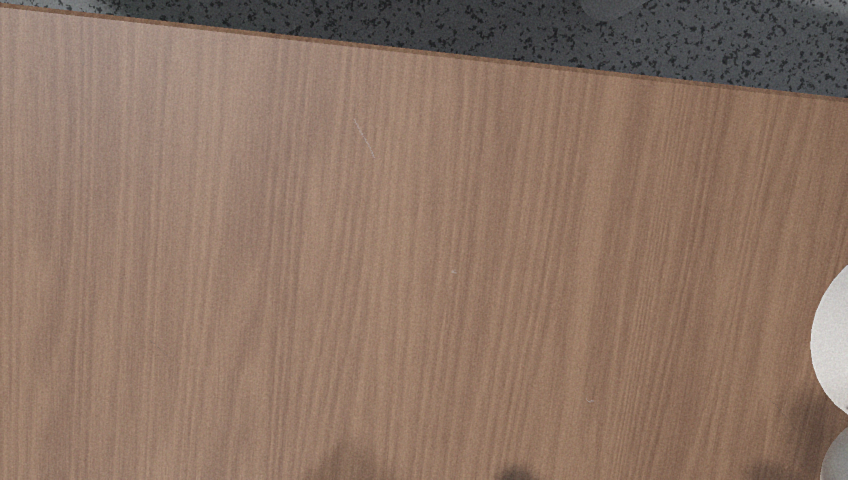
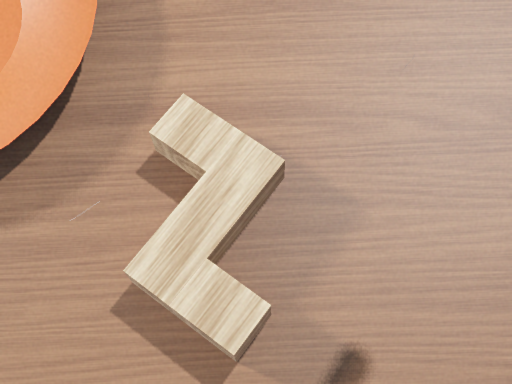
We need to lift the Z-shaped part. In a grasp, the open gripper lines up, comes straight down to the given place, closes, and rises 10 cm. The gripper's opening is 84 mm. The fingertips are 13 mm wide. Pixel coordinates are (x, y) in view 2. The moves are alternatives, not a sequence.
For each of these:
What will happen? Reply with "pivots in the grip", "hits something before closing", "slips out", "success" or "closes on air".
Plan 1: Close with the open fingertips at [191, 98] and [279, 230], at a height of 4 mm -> slips out
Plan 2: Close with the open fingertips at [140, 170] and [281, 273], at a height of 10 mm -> success
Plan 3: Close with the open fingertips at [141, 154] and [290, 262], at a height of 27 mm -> closes on air
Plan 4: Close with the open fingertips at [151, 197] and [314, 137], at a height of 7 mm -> success
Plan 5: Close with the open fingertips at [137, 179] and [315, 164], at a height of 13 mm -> success
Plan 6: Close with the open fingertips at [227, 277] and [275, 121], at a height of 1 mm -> hits something before closing
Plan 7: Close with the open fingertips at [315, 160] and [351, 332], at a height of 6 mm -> closes on air
